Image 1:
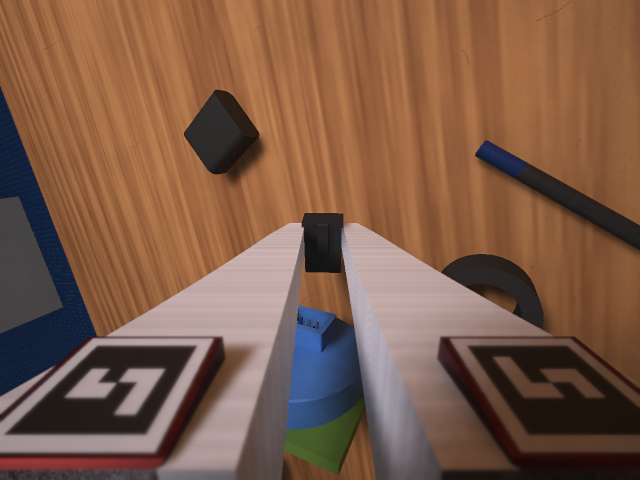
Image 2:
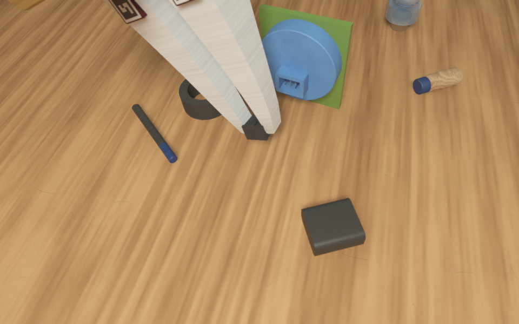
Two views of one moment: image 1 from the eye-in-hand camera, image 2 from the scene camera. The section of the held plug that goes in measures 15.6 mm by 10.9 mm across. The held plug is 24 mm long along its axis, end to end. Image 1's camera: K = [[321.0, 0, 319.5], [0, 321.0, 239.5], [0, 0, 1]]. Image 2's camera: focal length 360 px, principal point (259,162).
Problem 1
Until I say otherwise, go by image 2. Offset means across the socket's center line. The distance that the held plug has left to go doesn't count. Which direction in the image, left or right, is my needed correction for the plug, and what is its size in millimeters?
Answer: Right, 1.0 mm
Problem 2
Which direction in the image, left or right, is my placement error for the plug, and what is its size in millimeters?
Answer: Left, 1.0 mm
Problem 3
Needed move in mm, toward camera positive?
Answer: 8.8 mm
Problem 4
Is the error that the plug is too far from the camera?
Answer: Yes
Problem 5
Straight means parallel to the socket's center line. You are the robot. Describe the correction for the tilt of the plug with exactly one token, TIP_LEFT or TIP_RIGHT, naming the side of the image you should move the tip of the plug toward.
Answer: TIP_LEFT
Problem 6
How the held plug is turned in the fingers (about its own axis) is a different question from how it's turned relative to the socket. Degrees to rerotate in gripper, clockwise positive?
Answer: -3.8°
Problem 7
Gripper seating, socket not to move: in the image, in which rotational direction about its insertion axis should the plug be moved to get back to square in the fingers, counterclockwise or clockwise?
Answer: Counterclockwise
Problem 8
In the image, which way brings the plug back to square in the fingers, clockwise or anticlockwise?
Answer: anticlockwise
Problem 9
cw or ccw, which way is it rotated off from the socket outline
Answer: ccw
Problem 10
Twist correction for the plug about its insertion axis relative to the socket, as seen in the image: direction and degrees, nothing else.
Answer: clockwise 21.1°
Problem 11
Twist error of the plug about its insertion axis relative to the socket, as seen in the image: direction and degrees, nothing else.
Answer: counterclockwise 21.1°
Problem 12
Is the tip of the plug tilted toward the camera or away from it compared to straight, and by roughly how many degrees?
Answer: Away from the camera, 5.5°
